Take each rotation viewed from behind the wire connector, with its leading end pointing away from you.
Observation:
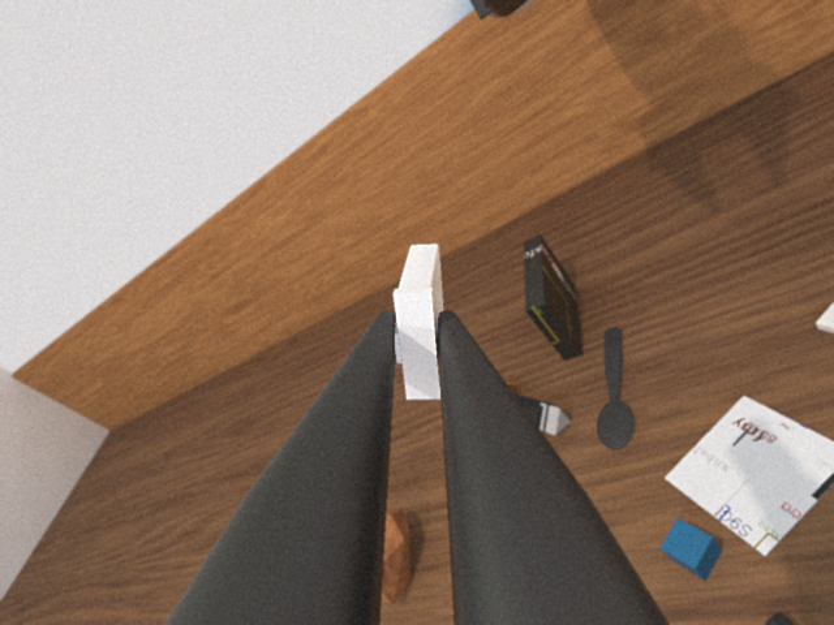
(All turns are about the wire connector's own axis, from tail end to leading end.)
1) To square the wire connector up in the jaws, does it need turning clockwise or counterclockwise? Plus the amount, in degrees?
5 degrees clockwise
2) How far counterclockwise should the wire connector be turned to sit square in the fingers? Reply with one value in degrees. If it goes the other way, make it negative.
-5
